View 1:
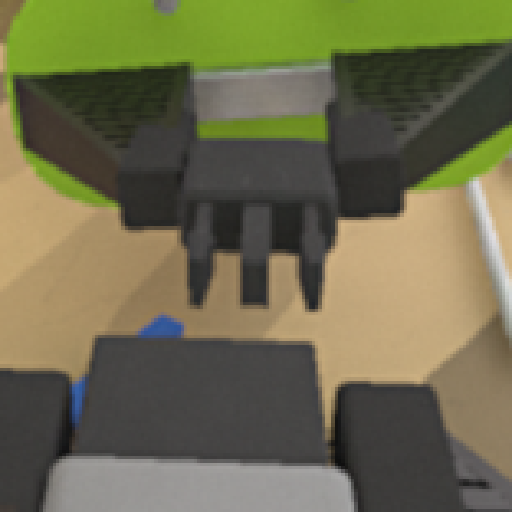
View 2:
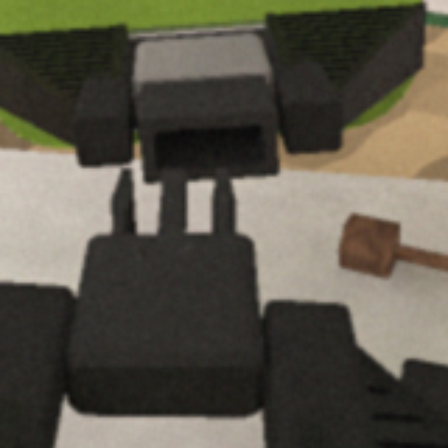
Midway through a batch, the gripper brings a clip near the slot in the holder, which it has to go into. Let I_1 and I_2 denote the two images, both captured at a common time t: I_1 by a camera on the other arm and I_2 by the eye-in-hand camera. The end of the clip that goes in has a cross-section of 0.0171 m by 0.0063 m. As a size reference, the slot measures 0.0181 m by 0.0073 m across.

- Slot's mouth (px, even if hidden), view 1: x=203, y=382
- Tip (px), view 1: x=254, y=285
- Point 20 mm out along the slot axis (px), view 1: x=206, y=274
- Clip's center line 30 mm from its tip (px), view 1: x=258, y=188
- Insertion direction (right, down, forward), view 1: [-0.05, 0.50, -0.86]
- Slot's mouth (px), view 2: x=209, y=148
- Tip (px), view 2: x=175, y=186
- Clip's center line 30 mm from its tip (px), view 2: x=167, y=329
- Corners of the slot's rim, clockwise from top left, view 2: x=152, y=131, x=264, y=123, x=266, y=164, x=155, y=172
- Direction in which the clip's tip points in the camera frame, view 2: [0.06, -0.49, 0.87]
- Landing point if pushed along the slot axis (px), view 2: x=174, y=143
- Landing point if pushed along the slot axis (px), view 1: x=258, y=375

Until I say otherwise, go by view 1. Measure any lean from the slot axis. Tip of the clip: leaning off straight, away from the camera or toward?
Toward

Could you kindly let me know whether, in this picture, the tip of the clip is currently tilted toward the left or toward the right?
The tip is tilted toward the left.

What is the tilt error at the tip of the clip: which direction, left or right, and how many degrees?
Left, 3°

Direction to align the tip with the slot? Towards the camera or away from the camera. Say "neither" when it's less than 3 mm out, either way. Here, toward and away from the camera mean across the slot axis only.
neither

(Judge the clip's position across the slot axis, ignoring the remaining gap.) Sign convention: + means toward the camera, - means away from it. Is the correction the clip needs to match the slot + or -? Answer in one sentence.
The correction is -.

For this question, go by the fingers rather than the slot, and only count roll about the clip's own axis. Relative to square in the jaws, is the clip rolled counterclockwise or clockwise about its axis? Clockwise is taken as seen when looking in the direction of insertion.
Counterclockwise
